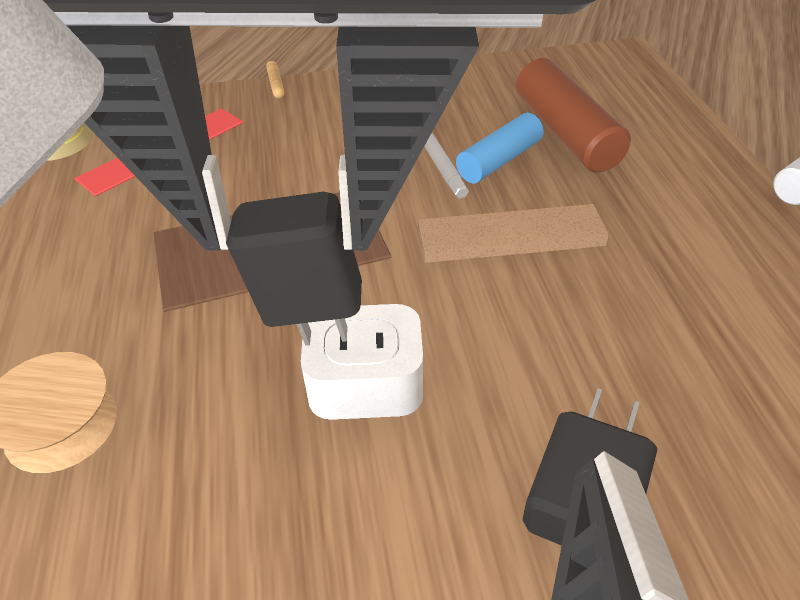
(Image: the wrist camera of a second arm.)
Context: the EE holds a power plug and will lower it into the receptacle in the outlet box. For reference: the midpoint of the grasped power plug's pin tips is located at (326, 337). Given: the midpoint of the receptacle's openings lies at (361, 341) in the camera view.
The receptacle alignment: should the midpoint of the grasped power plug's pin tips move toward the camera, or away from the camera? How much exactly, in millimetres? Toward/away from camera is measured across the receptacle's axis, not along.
away, 2.0 mm

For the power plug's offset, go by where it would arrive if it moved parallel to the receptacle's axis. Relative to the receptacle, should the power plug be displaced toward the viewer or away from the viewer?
Away from the viewer

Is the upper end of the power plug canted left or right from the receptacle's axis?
left

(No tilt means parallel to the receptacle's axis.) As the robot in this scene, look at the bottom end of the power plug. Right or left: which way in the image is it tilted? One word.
right
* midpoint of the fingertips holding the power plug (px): (288, 241)
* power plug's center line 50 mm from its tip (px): (285, 225)
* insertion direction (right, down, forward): [0.02, 0.70, 0.72]
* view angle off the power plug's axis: 43°
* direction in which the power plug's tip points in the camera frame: [0.16, 0.68, 0.72]
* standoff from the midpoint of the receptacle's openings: 6.7 mm
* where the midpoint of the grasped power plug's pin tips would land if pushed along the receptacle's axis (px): (328, 349)
